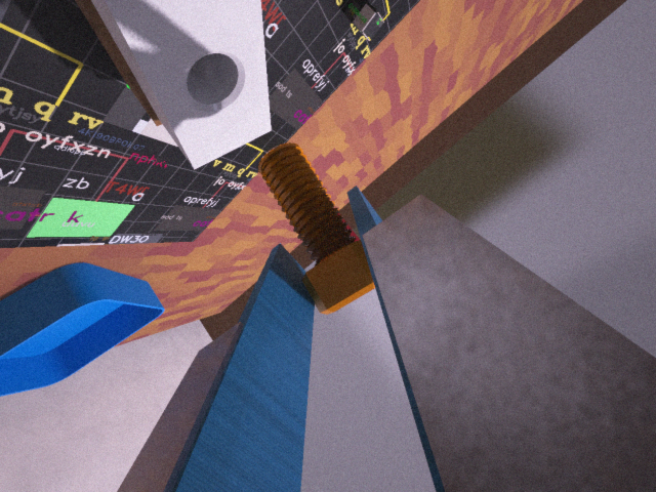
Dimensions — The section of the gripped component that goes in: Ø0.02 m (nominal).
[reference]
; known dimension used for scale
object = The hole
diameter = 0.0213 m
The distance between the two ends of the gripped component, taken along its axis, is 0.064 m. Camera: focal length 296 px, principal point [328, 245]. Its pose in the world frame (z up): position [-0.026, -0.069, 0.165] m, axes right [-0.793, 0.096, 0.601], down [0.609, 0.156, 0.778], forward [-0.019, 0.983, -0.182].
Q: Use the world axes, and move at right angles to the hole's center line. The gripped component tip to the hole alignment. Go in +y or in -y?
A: -y

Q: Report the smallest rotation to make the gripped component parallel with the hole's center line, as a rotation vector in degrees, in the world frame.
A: [1, -7, 0]

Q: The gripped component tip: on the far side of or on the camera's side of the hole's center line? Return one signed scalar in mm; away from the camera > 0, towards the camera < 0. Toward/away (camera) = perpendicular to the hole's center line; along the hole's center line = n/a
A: 12.8

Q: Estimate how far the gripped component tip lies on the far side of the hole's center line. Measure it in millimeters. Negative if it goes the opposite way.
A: 12.8

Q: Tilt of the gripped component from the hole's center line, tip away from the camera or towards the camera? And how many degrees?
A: Towards, 1.0°

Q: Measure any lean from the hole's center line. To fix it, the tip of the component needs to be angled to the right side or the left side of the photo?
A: It needs to be angled to the left side.

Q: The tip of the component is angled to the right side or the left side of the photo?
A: It is angled to the right side.

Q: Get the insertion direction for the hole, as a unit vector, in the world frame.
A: [0.00, 0.00, -1.00]

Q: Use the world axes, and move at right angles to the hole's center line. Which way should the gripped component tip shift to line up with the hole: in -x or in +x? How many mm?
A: +x, 2.2 mm

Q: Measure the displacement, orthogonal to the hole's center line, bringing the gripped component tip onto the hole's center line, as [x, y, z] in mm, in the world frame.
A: [2.2, -12.7, 0.0]

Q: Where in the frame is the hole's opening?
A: [216, 84]

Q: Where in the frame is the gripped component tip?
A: [279, 158]

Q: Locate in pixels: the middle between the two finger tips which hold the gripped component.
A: [330, 240]

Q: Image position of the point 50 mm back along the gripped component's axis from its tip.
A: [342, 263]

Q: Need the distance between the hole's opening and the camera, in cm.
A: 13.7 cm

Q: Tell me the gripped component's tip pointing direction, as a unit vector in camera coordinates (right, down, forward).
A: [-0.51, -0.85, 0.16]

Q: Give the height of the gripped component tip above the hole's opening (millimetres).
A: 33.6 mm

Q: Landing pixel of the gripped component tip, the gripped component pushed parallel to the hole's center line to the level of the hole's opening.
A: [234, 101]

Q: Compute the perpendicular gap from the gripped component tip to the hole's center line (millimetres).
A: 12.9 mm
